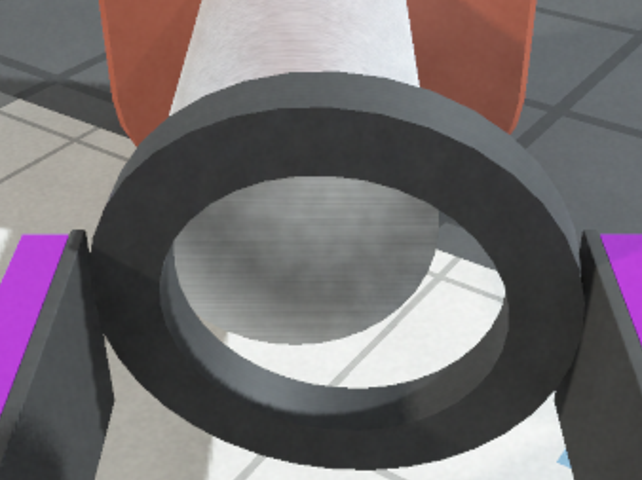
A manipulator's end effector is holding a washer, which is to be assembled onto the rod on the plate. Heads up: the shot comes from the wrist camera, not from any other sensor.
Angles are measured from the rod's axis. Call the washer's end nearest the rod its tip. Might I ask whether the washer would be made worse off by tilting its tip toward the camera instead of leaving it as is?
Yes

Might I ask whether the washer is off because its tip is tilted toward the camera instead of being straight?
Yes

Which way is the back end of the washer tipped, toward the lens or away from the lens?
Away from the lens

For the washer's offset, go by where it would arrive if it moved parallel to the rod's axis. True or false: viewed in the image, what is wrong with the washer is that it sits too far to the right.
True

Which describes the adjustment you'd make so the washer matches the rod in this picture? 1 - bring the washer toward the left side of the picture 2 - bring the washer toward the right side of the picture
1

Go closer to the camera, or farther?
Farther.

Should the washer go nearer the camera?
No

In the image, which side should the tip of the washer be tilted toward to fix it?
Left

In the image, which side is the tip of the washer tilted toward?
Right
